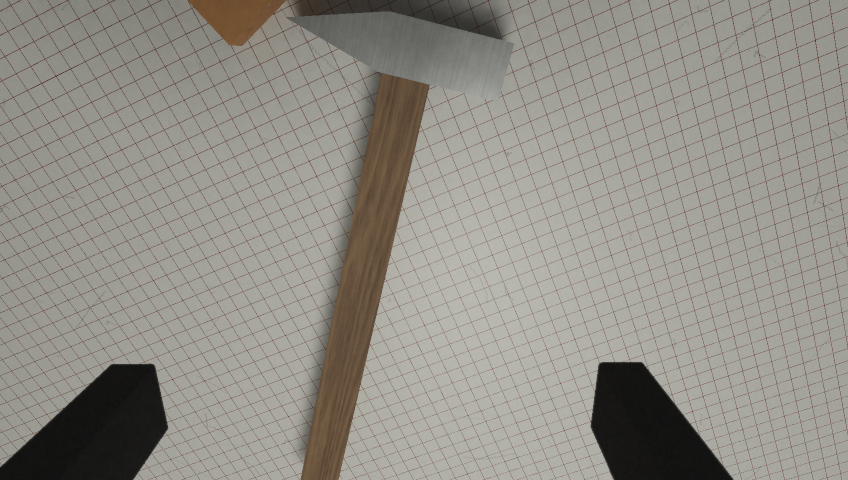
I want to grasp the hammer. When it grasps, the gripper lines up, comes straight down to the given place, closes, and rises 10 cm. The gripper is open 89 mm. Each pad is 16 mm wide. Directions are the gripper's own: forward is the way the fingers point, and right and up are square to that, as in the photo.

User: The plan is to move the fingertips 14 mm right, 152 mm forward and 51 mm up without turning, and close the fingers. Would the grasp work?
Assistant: Yes
